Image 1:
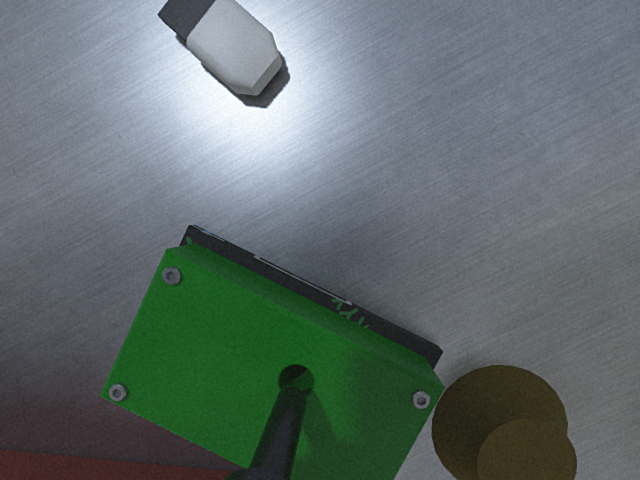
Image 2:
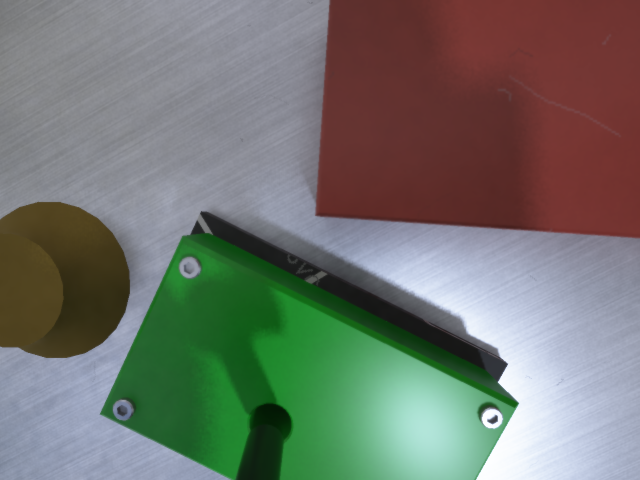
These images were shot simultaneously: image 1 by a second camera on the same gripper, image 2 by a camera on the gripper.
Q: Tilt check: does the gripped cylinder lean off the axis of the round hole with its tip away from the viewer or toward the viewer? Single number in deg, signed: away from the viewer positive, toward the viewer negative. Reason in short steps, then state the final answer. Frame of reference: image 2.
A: Tip at (265, 442)
10 mm back along its center line: (259, 471)
If it were straight, that would be at (256, 472)
The difference has a component of 1.2 px toward the viewer
At about 4.92 px/mm, that's 1.2 / 4.92 = 0.2 mm
Its rear end leans asin(0.2 / 10) = 1° that way, so its tip points away from the viewer
Answer: 1
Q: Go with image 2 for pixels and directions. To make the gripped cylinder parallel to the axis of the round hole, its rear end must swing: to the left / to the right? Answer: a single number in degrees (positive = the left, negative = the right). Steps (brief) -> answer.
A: Tip at (265, 442)
10 mm back along its center line: (259, 471)
If it were straight, that would be at (256, 472)
The difference has a component of 2.8 px to the right
At about 5.18 px/mm, that's 2.8 / 5.18 = 0.5 mm
Its rear end leans asin(0.5 / 10) = 3° that way, so its tip points to the left
Answer: 3
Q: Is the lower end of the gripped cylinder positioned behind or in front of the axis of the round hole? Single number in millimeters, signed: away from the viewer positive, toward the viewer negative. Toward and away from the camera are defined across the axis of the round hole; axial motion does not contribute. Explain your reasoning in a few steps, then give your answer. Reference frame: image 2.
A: Image 2: tip at (265, 442), round hole at (270, 425)
Image 1: tip at (291, 401), round hole at (296, 382)
Let g be the gap along the axis, d the offset away from image 2's camera, and s the offset to the right in image 2
s ≈ 0.1 mm
In image 2 it looks 3.6 mm out along the axis: 0.5 g + 0.87 d = 3.6
In image 1 it looks 4.7 mm out along the axis: 0.48 g - 0.88 d - 0.07 s = 4.7
Solving: g = 8.5 mm, d = -0.7 mm
Answer: -0.7
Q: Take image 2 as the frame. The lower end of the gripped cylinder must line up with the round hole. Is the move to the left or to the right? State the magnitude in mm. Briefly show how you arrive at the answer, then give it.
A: Tip at (265, 442), round hole at (270, 425)
Gap along the axis ≈ 8.5 mm
Pushed straight in, it lands at (271, 422)
Its miss has a component of 0.2 px to the right
Scale that way ≈ 4.16 px/mm
Offset = 0.2 / 4.16 = 0.0 mm
Answer: 0.0 mm
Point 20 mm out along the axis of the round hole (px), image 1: (286, 428)
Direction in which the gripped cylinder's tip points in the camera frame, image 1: [0.10, -0.08, 0.99]
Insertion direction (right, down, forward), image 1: [0.04, -0.07, 1.00]
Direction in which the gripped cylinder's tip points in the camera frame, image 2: [-0.02, -0.06, 1.00]
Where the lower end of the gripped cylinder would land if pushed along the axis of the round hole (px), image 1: (295, 385)
